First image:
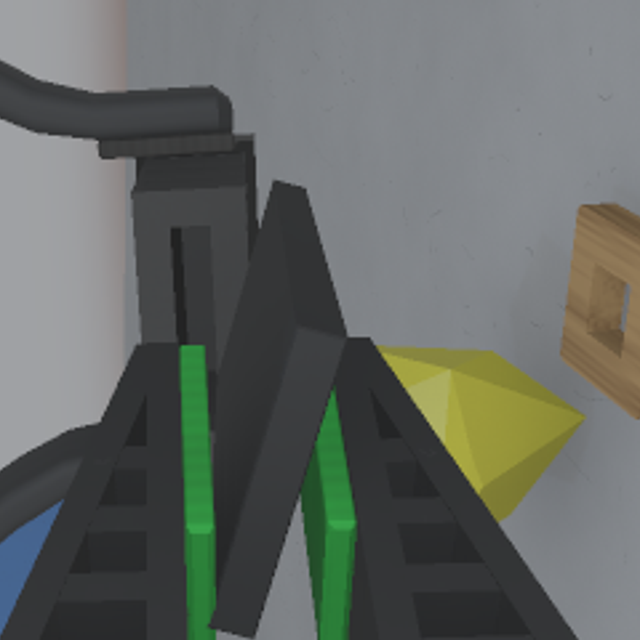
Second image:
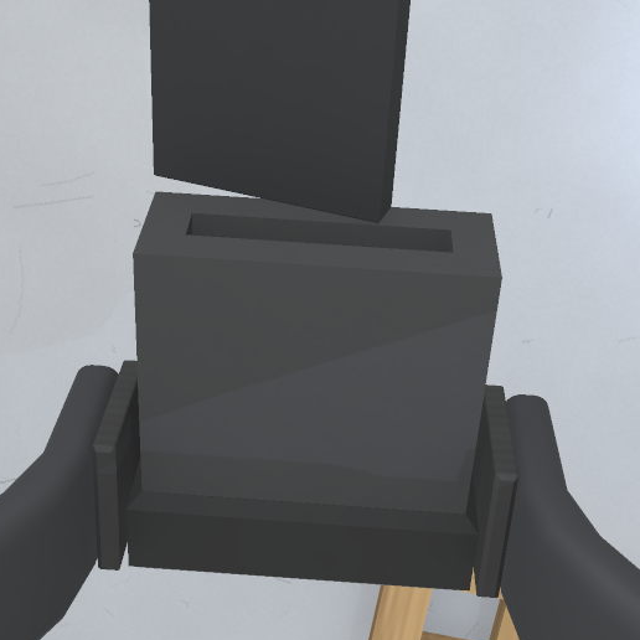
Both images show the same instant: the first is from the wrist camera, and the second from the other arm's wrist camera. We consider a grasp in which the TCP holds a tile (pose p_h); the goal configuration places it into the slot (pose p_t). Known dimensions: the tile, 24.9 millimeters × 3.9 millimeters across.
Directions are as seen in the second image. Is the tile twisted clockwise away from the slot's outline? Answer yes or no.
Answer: Yes

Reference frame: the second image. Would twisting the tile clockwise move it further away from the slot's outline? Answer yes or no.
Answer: Yes

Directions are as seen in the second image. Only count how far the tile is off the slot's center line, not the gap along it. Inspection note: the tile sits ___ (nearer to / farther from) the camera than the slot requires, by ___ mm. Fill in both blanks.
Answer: Farther from, 8 mm

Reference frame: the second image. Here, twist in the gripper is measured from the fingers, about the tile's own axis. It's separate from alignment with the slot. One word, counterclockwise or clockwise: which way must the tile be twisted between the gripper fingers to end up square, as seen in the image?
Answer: counterclockwise

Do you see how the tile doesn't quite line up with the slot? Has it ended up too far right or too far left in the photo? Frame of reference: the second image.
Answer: It's ended up too far left.
